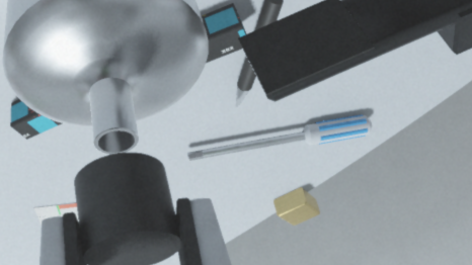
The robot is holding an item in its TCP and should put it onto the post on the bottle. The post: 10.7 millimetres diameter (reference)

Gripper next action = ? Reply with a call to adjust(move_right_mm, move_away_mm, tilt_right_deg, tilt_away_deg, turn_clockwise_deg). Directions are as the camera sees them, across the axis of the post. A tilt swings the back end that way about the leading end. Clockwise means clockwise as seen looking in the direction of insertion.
adjust(0.2, 16.4, -2, -1, 0)
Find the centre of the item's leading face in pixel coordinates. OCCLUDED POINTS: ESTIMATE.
(119, 177)
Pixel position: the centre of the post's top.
(116, 141)
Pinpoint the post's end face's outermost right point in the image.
(138, 139)
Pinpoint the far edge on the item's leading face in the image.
(122, 198)
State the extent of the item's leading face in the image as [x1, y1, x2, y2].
[73, 151, 164, 199]
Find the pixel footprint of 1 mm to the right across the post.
4.2
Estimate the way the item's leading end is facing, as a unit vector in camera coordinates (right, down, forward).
[-0.16, -0.87, 0.48]
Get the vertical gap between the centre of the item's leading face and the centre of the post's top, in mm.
19.9
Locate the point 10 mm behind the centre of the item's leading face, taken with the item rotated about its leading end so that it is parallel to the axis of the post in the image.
(125, 225)
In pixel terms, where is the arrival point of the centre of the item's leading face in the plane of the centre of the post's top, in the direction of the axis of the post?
(109, 96)
